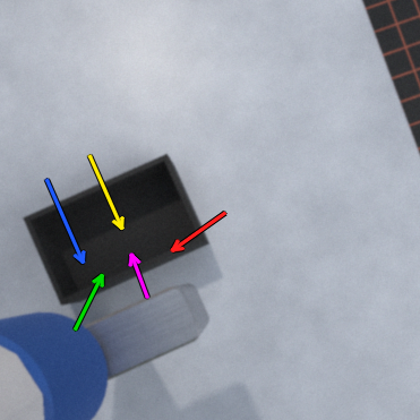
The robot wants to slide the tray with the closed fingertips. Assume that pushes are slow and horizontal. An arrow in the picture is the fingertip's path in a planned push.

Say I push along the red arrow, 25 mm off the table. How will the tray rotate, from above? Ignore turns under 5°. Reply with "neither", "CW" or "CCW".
CW

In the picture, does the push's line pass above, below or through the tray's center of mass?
Below it

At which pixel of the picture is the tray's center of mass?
(122, 231)
